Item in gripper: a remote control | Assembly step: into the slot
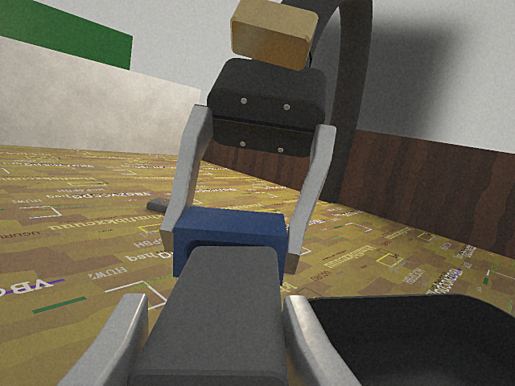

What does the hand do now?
Twist the remote control 4.9 deg clockwise, as seen from its rear end. Shift the remote control 3 mm to the left and 4 mm further from the camera. Then guide it straight in.
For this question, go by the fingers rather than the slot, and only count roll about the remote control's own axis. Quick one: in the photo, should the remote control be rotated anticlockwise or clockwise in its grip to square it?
It should be rotated clockwise in its grip.
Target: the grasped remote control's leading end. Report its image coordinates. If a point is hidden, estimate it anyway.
(234, 257)
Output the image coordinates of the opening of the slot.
(229, 257)
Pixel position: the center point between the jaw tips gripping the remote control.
(216, 323)
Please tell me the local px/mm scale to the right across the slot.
1.8
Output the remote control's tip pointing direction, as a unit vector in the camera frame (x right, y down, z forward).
[0.02, -0.25, 0.97]
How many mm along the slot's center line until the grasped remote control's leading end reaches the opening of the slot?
6 mm
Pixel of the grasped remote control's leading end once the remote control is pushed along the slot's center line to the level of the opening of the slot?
(235, 251)
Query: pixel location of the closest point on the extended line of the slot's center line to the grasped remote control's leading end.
(227, 262)
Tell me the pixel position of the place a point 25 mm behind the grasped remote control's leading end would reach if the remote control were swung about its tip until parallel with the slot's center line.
(229, 282)
